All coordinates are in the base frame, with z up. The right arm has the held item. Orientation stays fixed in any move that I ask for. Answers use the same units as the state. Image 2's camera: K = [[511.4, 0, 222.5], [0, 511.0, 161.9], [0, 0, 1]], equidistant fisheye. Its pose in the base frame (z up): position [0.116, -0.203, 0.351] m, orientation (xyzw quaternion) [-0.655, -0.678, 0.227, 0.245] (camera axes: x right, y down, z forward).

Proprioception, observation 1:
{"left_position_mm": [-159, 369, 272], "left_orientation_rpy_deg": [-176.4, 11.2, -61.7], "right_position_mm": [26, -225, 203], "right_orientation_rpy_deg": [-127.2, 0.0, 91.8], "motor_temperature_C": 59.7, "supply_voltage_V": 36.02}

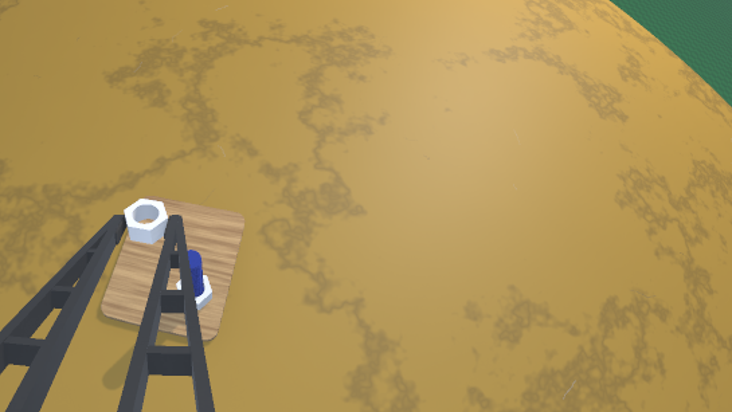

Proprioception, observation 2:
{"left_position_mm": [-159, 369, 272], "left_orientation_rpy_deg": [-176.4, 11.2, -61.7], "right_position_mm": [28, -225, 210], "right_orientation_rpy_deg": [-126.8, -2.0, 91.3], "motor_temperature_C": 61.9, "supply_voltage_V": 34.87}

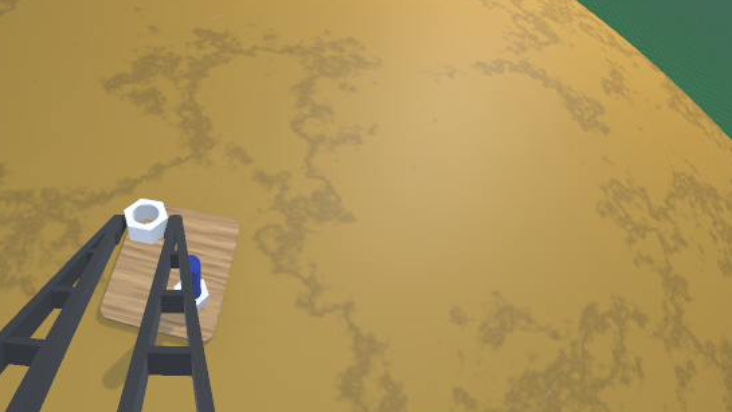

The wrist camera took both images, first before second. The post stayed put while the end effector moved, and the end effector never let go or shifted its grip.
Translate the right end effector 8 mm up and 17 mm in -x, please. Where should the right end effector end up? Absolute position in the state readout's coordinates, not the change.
[11, -225, 218]
